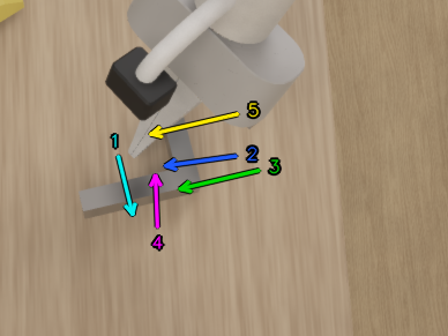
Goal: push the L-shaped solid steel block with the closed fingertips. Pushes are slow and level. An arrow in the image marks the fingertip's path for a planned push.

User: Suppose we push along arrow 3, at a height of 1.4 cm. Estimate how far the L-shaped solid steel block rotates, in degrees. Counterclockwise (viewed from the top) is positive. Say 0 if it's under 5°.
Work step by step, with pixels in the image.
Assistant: The push goes from [258, 170] to [180, 188].
In the image, it goes mostly left.
The center of mass is at [154, 167].
The push's line passes below the center of mass.
Pushing left, below the center of mass, turns it clockwise.
Answer: -13
